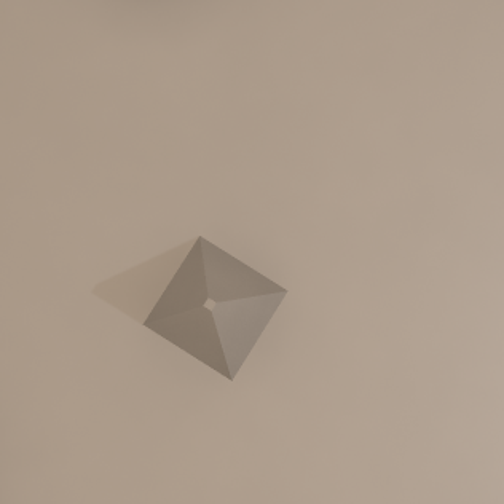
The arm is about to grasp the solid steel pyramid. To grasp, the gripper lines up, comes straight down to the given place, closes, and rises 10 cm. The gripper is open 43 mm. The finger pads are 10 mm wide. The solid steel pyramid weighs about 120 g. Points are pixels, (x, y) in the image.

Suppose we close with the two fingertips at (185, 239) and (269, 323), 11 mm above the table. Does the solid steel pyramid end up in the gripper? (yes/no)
no
